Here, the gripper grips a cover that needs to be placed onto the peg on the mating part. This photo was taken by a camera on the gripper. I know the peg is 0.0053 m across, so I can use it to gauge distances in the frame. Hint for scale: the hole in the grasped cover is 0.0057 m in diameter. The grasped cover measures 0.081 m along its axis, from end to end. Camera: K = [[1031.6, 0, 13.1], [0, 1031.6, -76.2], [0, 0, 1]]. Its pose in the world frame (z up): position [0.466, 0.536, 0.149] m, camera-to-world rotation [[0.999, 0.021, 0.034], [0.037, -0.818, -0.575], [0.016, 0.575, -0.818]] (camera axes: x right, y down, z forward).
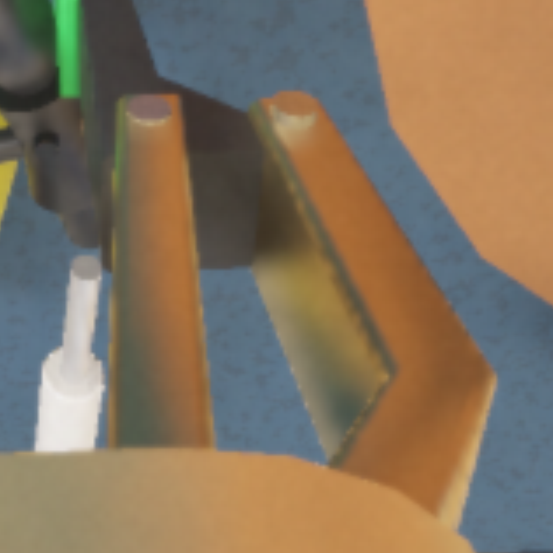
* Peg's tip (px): (86, 267)
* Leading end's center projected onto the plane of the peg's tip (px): (90, 249)
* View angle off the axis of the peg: 37°
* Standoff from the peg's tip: 6.2 mm
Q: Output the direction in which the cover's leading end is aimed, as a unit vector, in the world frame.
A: [0.33, -0.94, -0.03]
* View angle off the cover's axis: 38°
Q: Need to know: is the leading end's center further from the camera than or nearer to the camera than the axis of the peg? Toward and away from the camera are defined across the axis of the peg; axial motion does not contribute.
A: Further
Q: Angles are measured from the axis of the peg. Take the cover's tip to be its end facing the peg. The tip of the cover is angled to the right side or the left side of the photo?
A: It is angled to the right side.
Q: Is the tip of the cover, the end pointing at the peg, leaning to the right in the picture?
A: Yes
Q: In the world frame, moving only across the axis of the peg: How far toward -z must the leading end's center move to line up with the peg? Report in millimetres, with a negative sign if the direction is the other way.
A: -3.9
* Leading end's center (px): (92, 226)
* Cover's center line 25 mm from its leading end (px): (53, 132)
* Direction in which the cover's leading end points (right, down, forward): [0.29, 0.76, 0.58]
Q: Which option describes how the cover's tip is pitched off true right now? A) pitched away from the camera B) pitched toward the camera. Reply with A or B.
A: A
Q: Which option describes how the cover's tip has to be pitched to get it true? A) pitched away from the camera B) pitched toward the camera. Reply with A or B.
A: B
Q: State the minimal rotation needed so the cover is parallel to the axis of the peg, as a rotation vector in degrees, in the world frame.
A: [-2, 0, -19]
